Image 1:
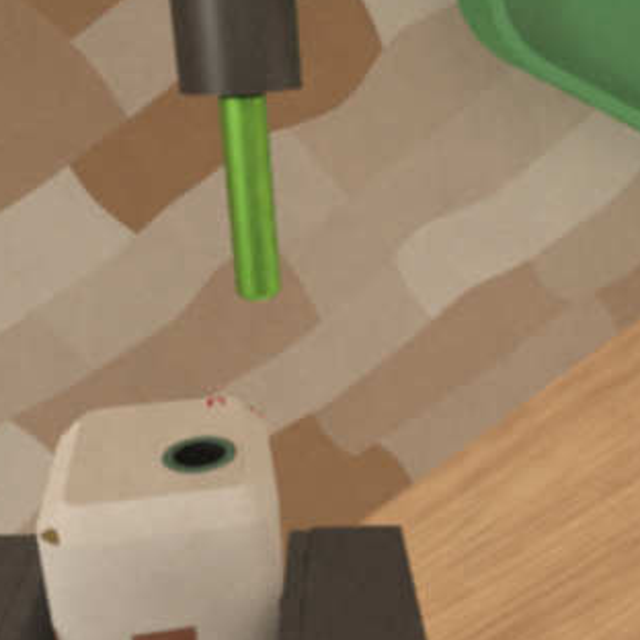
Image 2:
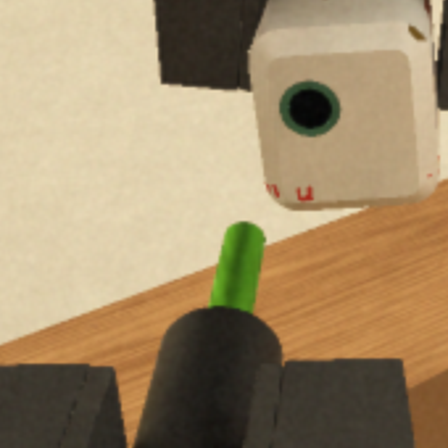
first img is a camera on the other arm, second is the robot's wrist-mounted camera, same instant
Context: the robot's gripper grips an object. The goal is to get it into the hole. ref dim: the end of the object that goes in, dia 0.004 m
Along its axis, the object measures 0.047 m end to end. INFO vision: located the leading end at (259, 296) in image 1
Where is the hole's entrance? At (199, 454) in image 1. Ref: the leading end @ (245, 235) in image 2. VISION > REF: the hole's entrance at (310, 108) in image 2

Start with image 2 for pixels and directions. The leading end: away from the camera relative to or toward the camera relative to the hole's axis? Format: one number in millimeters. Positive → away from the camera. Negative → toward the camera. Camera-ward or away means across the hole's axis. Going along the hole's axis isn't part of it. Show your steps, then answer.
Image 2: leading end at (245, 235), hole at (310, 108)
Image 1: leading end at (259, 296), hole at (199, 454)
Let g be the gap along the axis, d the offset away from image 2's camera, and s the offset to the right in image 2
s ≈ -3.3 mm
In image 2 it looks 13.2 mm out along the axis: 0.42 g + 0.91 d + 0.03 s = 13.2
In image 1 it looks 13.1 mm out along the axis: 0.88 g + 0.45 d + 0.17 s = 13.1
Solving: g = 10.5 mm, d = 9.8 mm
So: 9.8

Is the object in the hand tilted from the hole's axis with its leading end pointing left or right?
left
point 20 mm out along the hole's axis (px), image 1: (175, 224)
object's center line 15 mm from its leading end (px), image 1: (244, 126)
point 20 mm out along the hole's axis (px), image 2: (290, 202)
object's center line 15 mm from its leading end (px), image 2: (226, 332)
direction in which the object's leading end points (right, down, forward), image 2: [-0.05, -0.48, 0.88]
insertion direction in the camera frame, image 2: [-0.03, -0.42, 0.91]
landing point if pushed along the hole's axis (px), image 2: (258, 184)
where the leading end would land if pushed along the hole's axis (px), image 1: (267, 403)
